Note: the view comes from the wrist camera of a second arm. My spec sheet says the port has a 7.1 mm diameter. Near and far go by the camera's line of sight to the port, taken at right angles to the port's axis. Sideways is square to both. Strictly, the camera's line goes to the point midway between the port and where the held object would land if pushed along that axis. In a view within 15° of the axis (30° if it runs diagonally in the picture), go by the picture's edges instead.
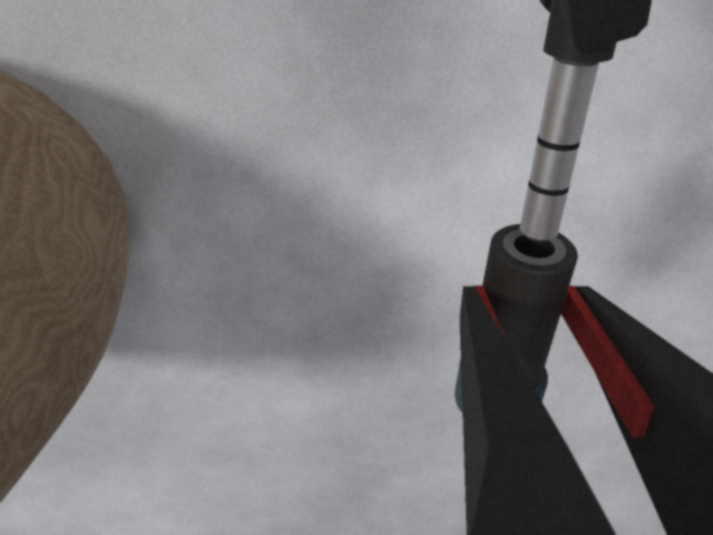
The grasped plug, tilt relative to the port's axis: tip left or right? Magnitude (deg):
Right, 1.3°

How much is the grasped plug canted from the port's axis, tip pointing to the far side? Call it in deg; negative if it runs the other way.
-3.3

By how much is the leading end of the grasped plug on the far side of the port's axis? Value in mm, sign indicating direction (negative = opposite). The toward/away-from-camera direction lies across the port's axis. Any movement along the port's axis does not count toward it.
-1.3

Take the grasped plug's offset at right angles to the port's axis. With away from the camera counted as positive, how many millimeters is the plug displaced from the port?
-1.3 mm

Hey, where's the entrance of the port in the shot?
(534, 246)

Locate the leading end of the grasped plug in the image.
(537, 234)

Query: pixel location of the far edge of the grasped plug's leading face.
(539, 228)

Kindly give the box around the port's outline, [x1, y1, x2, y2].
[513, 234, 555, 258]

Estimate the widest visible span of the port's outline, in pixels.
42 px

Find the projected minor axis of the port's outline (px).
23 px

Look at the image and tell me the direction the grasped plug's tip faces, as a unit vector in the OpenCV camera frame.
[-0.03, 0.83, 0.56]

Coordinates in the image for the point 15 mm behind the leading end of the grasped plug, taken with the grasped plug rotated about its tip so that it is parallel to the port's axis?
(557, 154)

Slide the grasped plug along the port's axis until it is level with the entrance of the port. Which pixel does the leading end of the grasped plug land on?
(533, 250)

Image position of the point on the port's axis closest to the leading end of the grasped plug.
(538, 230)
